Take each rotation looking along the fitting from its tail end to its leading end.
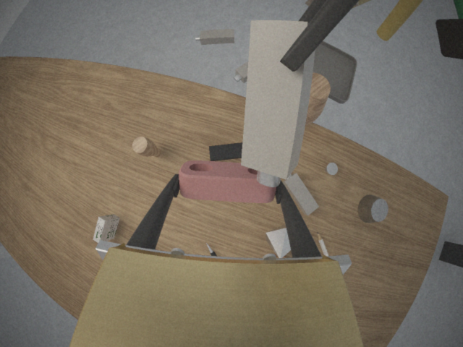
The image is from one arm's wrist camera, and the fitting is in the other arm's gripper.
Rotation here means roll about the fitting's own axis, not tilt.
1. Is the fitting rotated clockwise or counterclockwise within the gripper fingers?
Clockwise
